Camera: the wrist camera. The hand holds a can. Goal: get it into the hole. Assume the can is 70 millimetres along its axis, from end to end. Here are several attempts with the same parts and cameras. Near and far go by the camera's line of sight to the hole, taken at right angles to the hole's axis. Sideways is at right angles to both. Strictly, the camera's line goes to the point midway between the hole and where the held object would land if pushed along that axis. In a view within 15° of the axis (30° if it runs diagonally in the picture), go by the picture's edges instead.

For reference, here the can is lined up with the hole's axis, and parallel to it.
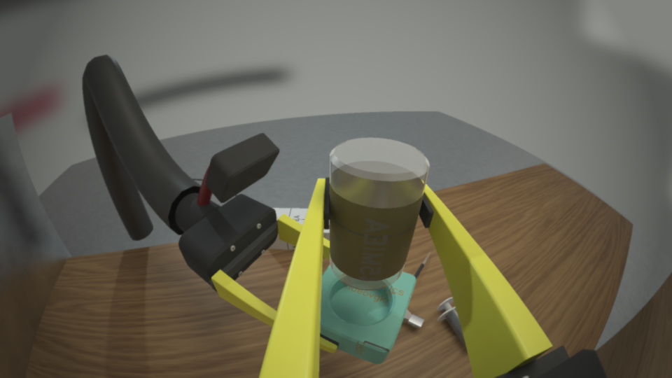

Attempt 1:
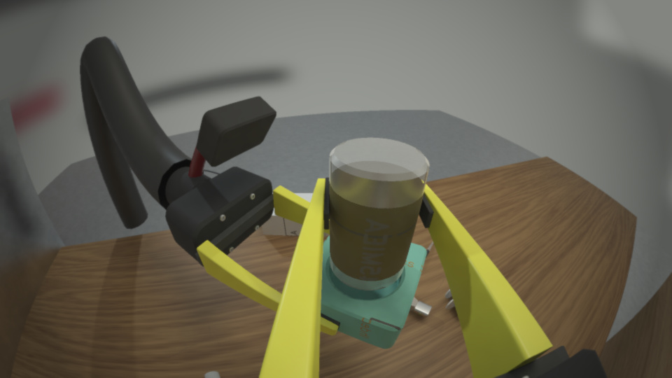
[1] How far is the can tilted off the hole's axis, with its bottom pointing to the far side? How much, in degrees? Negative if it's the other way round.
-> 0.0
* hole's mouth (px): (365, 267)
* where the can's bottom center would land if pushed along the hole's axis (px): (366, 267)

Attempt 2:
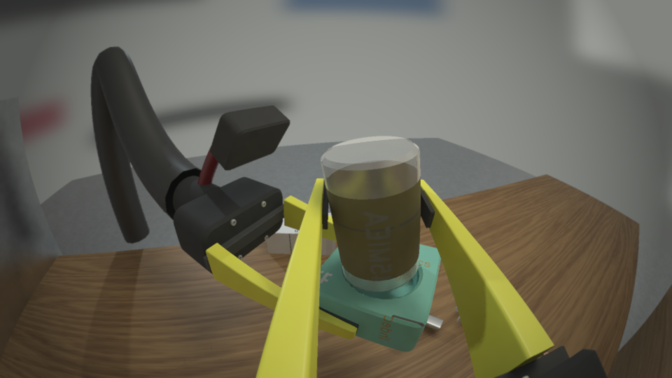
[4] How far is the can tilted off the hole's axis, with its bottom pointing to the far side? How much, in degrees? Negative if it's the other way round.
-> 3.7
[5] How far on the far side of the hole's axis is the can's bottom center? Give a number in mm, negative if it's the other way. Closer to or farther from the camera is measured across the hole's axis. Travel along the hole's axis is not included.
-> -2.3
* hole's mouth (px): (382, 268)
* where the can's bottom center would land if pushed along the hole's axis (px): (379, 270)

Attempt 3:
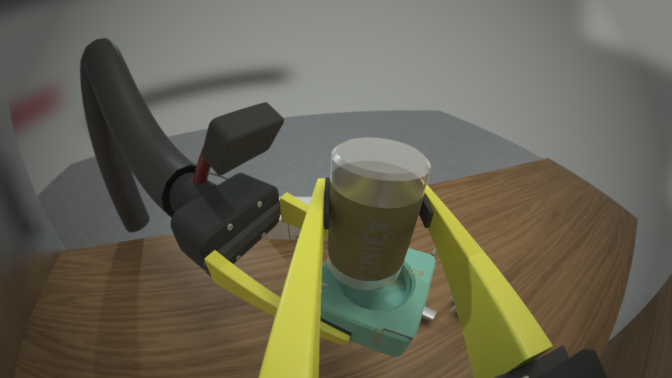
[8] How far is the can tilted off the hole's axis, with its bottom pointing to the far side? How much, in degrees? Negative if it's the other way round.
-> -0.6
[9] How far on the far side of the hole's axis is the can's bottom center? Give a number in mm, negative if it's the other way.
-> 2.5
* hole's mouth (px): (376, 277)
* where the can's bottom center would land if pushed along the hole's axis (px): (363, 272)

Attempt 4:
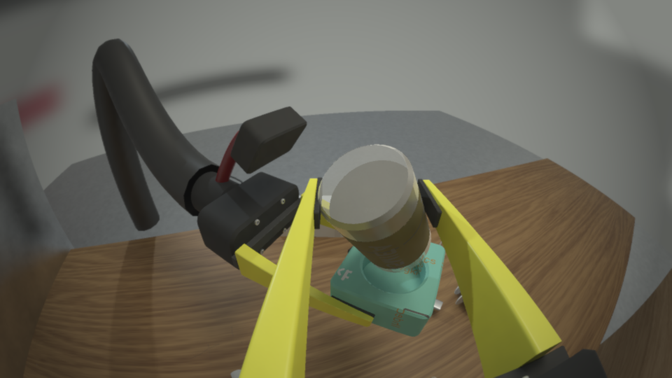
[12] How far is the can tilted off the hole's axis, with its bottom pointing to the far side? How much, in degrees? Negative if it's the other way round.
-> 30.1
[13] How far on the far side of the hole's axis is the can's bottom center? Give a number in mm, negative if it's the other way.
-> 4.4
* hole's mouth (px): (395, 265)
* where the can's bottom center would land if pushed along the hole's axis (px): (393, 260)

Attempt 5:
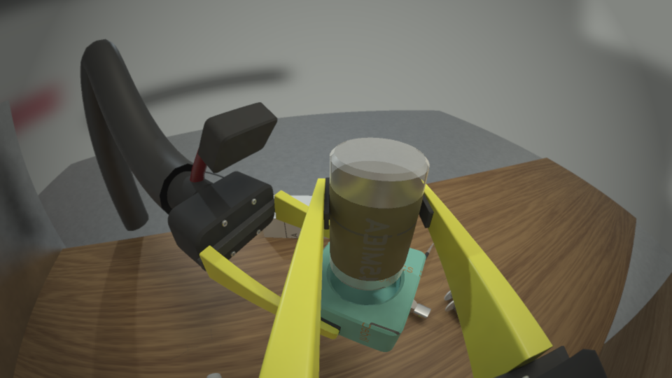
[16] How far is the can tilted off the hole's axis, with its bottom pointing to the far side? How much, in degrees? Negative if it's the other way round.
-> 0.0
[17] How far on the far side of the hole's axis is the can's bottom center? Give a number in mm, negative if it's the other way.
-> 0.3
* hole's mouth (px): (366, 273)
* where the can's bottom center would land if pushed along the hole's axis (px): (365, 272)

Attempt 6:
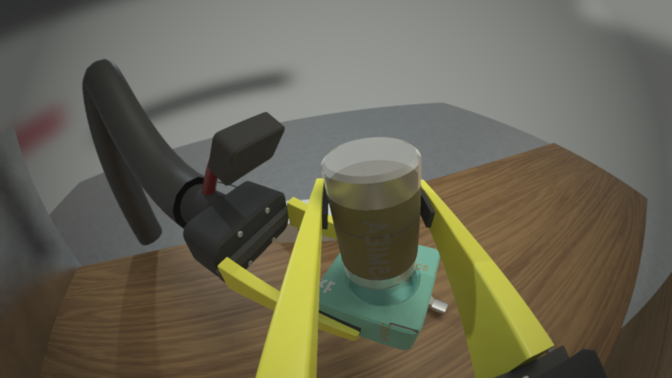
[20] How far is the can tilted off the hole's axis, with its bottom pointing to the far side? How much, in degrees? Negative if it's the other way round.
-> 1.4
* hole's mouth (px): (382, 274)
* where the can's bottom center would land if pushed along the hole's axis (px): (378, 273)

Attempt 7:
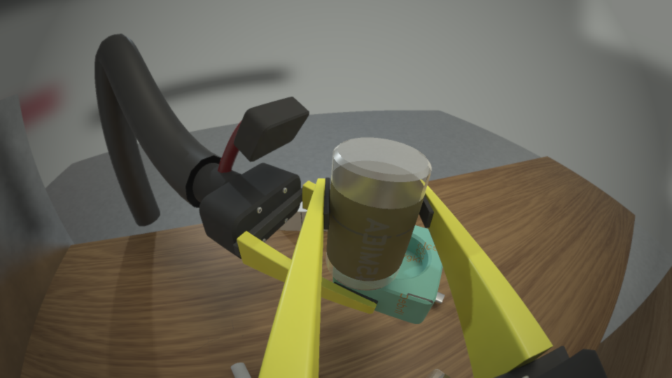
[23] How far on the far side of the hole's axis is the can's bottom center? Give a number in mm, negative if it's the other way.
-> -24.1
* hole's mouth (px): (397, 251)
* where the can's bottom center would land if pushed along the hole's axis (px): (361, 271)
